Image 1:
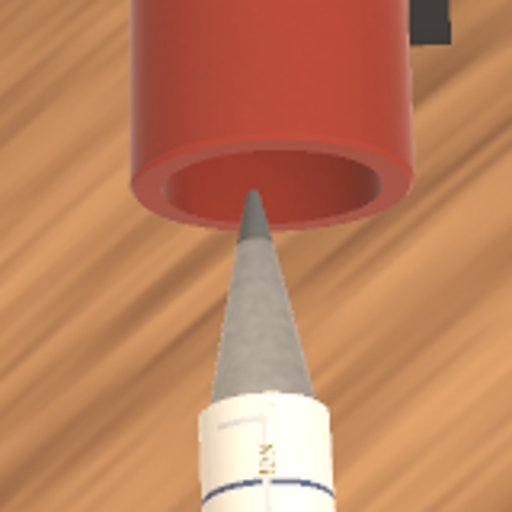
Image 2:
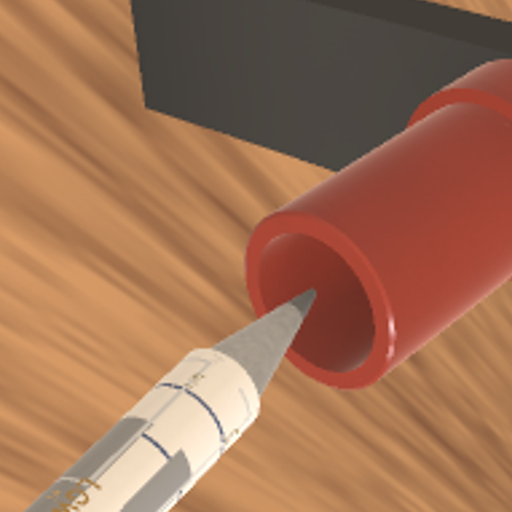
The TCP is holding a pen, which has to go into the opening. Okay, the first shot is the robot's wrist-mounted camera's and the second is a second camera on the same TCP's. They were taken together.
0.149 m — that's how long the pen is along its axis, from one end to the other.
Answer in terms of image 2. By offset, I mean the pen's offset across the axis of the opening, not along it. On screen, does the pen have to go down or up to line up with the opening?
Down
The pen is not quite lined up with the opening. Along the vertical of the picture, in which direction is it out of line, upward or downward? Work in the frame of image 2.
Upward
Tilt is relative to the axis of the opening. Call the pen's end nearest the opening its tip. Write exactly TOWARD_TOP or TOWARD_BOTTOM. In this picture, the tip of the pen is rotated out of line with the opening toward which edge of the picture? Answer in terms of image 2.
TOWARD_TOP
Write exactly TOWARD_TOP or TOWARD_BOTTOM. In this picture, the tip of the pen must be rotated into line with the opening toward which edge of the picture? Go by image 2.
TOWARD_BOTTOM
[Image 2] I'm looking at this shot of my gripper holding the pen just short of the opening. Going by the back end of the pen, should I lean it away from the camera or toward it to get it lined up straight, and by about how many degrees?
Away from the camera, 5°
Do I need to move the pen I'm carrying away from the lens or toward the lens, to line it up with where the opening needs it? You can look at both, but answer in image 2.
I need to move it away from the lens.
